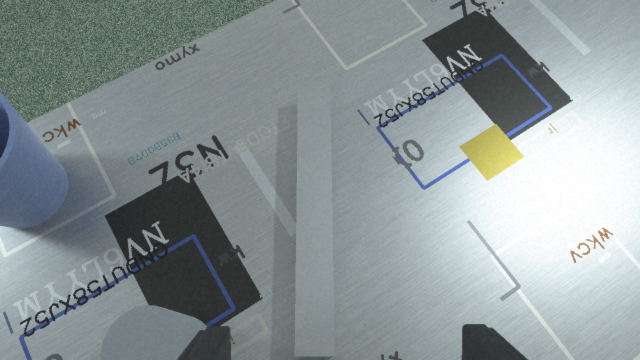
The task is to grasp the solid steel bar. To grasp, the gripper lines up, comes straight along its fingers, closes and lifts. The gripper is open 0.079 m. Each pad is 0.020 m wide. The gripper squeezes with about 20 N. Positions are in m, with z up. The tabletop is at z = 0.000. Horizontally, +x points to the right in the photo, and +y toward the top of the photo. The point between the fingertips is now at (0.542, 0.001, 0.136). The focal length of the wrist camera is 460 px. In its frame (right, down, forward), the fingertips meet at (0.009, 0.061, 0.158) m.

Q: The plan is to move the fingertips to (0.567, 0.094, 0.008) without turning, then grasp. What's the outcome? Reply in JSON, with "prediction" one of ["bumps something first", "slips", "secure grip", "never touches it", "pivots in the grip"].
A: {"prediction": "bumps something first"}

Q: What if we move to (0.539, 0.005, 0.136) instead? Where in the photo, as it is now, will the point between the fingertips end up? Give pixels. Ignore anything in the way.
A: (338, 345)

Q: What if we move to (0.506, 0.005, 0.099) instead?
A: (255, 347)

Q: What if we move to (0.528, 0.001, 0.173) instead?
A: (303, 357)
